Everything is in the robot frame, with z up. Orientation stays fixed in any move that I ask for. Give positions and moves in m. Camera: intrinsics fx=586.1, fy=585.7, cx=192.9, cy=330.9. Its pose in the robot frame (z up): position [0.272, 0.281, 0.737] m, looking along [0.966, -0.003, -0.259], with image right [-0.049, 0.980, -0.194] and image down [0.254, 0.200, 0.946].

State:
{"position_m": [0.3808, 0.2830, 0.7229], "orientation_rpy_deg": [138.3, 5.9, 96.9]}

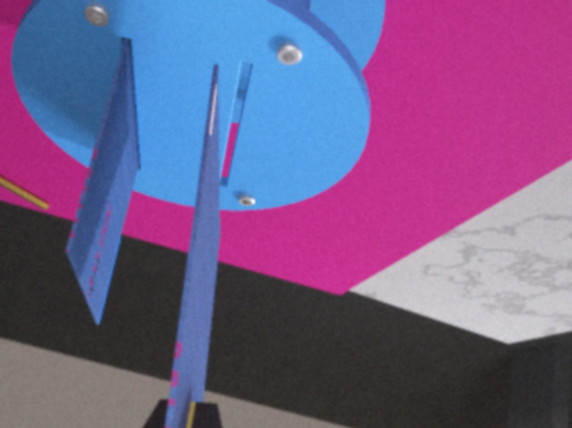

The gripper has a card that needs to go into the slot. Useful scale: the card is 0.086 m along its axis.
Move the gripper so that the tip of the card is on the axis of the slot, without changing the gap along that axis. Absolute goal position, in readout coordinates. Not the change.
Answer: [0.3939, 0.2850, 0.7229]
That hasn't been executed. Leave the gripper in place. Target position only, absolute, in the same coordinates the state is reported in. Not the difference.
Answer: [0.3808, 0.2830, 0.7229]
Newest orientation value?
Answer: [138.3, 5.9, 96.9]
